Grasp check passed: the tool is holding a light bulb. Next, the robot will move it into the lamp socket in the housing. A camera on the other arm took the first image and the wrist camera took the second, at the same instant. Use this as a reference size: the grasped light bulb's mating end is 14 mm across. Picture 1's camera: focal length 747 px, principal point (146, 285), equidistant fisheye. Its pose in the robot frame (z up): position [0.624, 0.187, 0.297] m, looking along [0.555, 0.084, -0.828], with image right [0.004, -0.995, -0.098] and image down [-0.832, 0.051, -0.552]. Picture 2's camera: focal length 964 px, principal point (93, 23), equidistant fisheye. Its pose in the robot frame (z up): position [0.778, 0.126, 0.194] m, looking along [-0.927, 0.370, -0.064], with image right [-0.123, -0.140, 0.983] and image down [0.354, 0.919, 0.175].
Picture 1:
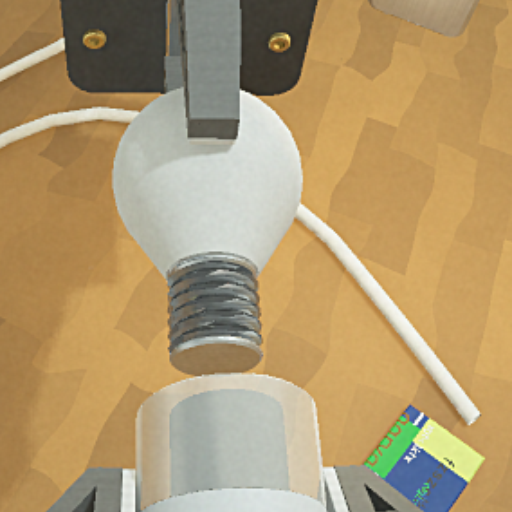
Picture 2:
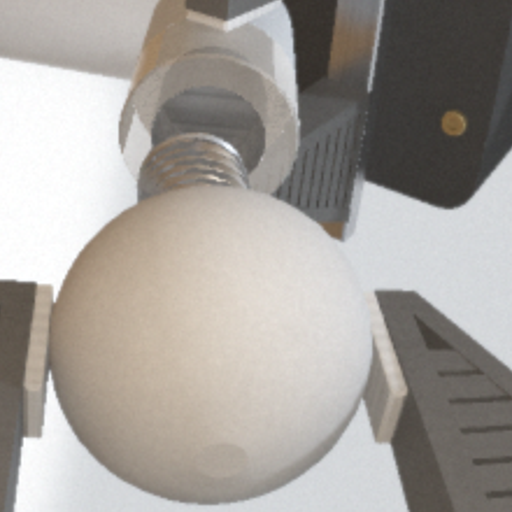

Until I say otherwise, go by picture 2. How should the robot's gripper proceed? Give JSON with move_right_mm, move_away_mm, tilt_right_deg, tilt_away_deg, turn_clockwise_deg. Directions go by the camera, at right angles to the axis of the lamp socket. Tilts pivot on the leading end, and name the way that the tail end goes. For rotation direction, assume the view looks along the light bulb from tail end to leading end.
{"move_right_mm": 1.4, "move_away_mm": -0.9, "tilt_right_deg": -8, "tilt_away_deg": 0, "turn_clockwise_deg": 0}
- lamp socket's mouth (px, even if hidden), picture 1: (226, 415)
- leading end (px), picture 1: (216, 361)
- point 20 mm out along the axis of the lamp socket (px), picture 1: (219, 294)
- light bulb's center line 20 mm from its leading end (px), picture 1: (210, 241)
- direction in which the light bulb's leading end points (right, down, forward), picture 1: [0.00, 0.88, -0.48]
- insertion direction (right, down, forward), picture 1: [-0.01, 0.81, -0.59]
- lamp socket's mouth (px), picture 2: (208, 139)
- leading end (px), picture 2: (191, 178)
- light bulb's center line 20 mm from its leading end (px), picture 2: (202, 272)
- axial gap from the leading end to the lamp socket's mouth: 9.4 mm
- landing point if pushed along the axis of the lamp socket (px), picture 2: (196, 143)
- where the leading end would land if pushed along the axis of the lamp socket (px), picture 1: (218, 420)
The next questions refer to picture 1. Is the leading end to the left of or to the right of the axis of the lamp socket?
left
